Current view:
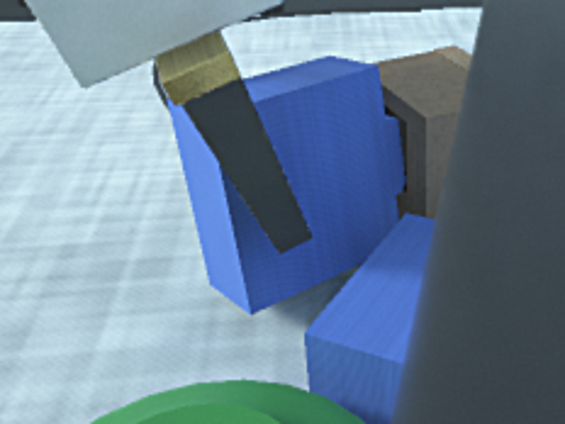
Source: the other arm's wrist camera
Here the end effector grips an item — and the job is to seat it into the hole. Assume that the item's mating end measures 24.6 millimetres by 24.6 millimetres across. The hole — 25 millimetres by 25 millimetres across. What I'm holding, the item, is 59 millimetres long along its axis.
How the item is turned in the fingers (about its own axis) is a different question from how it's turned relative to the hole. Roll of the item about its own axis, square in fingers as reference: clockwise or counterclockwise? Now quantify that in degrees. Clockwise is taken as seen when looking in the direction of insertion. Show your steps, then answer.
Across its tip, its midline runs from [377, 113] to [385, 174]
Square in the fingers, that would run from [381, 114] to [382, 172]
So it's rolled about 10° counterclockwise
Final answer: 10 deg counterclockwise

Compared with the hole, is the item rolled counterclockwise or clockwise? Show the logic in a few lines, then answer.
Across its tip, its midline runs from [377, 113] to [385, 174]
Matched to the hole, that would run from [381, 114] to [382, 172]
So it's rolled about 10° counterclockwise
Final answer: Counterclockwise

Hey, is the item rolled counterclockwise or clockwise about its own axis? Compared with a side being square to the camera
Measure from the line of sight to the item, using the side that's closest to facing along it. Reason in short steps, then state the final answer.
Across its tip, its midline runs from [377, 113] to [385, 174]
Square to the camera, that would run from [370, 113] to [393, 174]
So it's rolled about 23° clockwise
Final answer: Clockwise

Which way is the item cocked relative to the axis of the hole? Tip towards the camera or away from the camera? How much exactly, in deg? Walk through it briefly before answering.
If it were straight, the item would be seen about 67° from end-on
It's seen about 58° from end-on
Its back end leans 67 - 58 = 9° towards the camera, so its tip points away from the camera
Final answer: 9 deg away

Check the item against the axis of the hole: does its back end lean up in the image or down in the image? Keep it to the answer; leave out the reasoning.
Down

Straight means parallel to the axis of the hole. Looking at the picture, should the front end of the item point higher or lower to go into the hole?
lower
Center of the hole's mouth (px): [388, 142]
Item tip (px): [381, 144]
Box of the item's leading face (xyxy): [358, 107, 405, 181]
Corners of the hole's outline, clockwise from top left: [369, 92], [406, 122], [407, 193], [371, 160]
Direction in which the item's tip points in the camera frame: [0.75, -0.30, 0.60]
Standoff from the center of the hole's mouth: 2.2 mm
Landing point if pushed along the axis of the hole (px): [388, 142]
